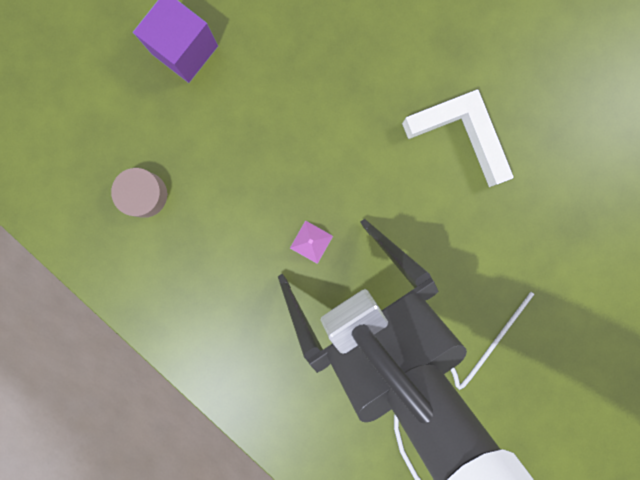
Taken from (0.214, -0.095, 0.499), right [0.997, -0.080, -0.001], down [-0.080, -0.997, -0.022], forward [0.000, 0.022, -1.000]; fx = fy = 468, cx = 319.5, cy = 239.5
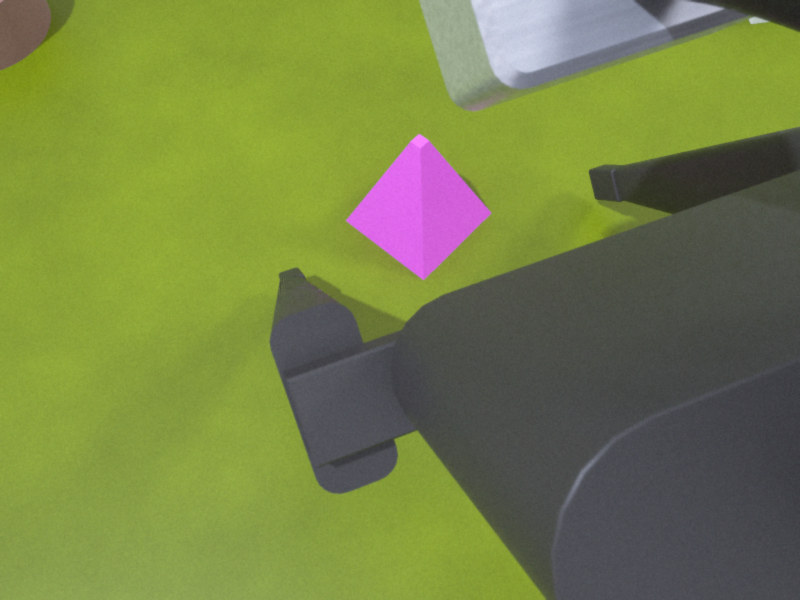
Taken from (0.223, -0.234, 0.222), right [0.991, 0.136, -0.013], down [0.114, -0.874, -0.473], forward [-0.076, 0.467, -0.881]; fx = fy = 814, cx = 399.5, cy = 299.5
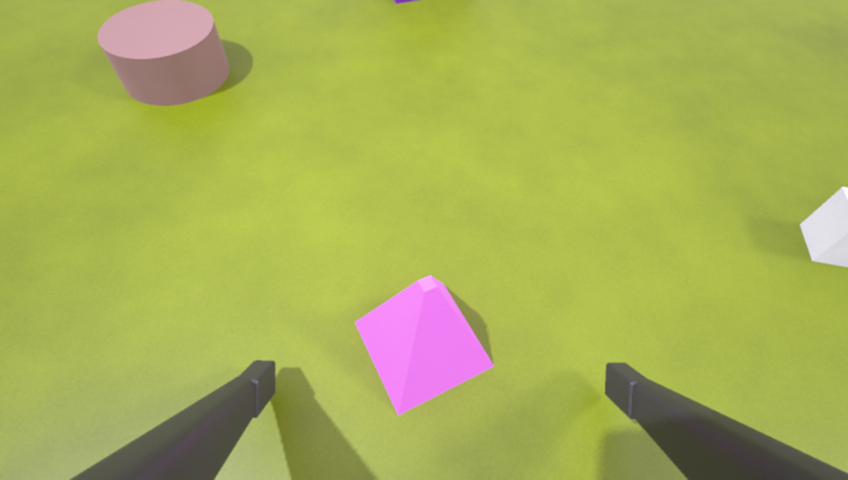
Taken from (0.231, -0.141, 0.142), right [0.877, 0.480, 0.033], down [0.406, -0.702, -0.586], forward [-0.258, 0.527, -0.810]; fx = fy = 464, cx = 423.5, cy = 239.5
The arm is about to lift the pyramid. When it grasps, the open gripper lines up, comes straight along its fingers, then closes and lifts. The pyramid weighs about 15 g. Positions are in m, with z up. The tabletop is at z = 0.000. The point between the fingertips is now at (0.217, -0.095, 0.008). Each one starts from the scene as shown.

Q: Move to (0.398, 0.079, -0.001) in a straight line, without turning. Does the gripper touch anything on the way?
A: Yes

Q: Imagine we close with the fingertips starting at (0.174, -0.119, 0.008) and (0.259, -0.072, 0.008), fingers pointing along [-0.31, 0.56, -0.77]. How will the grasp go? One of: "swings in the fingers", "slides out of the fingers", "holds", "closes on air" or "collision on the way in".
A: slides out of the fingers

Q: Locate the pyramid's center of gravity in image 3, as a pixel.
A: (423, 329)

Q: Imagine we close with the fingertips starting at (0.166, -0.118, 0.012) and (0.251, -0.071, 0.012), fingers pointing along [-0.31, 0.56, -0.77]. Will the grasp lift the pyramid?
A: No

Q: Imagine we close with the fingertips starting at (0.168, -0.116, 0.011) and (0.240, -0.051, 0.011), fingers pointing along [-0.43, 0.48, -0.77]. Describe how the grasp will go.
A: It's held firmly, and lifts cleanly.

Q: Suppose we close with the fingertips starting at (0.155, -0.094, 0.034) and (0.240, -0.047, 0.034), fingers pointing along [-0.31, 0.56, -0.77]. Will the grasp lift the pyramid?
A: No.

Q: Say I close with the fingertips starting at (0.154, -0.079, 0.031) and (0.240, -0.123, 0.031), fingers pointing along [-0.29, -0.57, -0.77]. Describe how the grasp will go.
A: The fingers miss it, and close on air.

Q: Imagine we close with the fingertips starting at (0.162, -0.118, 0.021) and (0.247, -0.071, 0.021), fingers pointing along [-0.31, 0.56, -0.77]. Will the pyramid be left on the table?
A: Yes.

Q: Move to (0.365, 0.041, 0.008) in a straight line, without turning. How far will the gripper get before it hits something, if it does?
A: About 0.033 m

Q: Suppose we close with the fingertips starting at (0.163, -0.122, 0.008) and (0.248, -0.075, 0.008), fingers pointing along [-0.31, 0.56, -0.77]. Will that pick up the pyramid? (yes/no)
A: no

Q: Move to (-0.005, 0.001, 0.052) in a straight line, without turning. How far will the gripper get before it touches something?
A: All the way

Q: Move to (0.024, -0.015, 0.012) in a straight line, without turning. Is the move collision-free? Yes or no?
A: Yes
